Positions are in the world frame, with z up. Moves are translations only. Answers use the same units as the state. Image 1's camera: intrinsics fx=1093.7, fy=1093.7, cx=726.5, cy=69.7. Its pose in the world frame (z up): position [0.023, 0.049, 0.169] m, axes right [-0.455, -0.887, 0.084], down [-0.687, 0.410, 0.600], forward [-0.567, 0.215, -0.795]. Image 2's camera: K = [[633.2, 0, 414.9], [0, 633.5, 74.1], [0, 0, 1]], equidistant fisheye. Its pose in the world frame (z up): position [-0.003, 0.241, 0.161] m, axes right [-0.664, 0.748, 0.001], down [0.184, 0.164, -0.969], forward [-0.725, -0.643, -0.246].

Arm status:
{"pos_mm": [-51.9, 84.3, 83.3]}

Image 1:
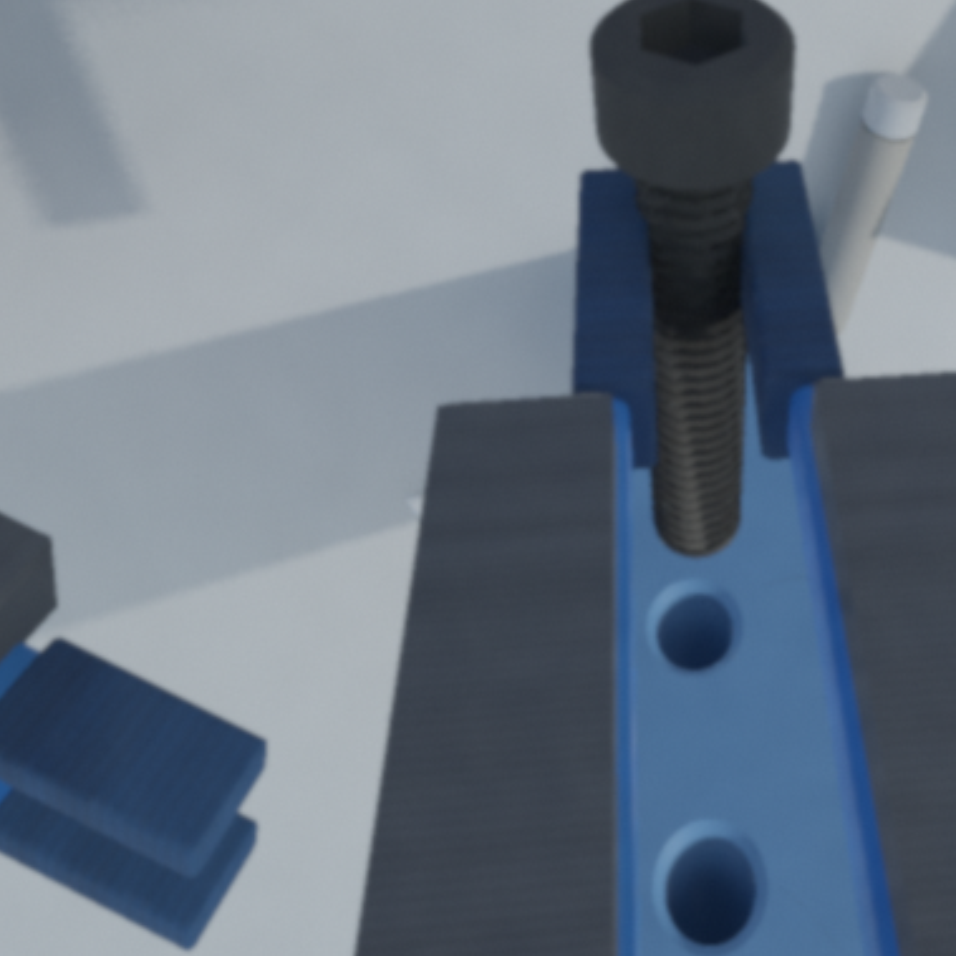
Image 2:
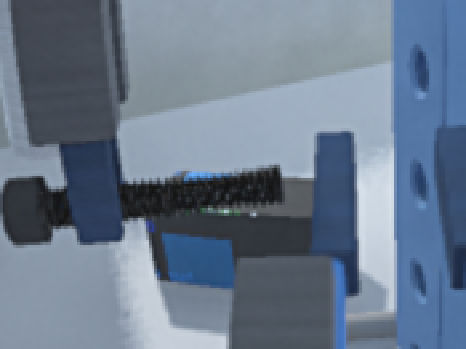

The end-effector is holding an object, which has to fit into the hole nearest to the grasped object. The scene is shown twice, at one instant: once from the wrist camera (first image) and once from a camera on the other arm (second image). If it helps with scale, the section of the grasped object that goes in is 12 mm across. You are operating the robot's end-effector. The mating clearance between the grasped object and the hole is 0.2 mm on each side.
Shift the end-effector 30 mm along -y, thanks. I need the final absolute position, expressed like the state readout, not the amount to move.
[-51.9, 54.3, 83.3]
